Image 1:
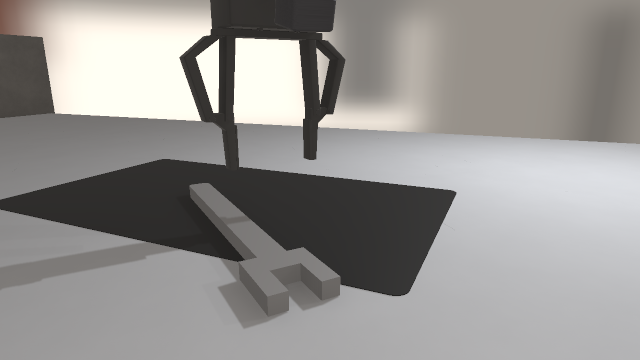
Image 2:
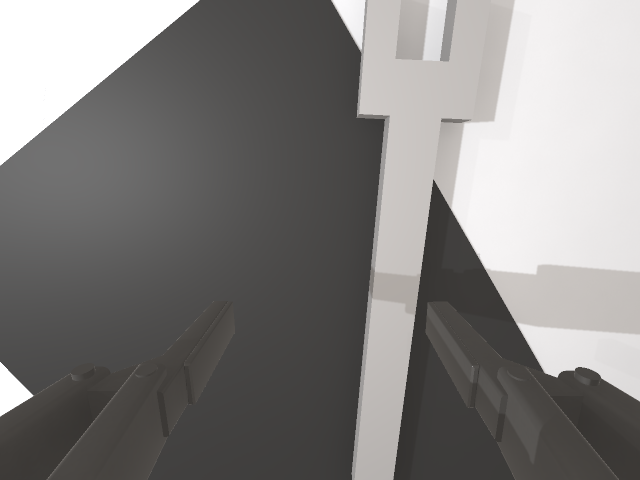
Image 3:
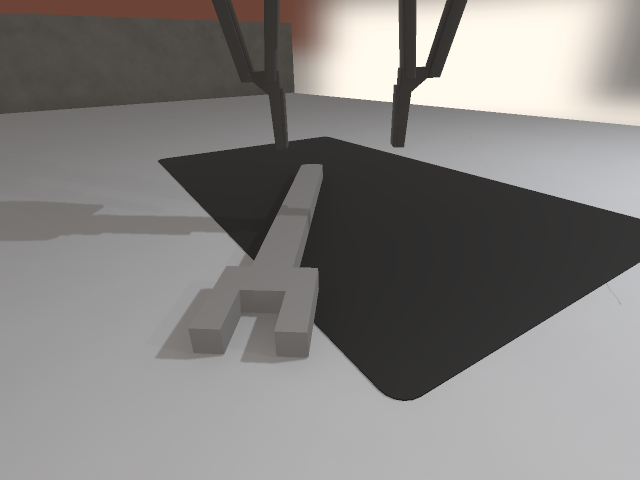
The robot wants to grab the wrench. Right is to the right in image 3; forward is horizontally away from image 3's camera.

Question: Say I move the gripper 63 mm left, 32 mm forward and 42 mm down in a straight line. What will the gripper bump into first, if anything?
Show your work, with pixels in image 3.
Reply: Path of the gripper's tip: (339, 146) to (260, 192)
Height above the table: 65 mm to 23 mm
Nothing is in the way.
Answer: Nothing
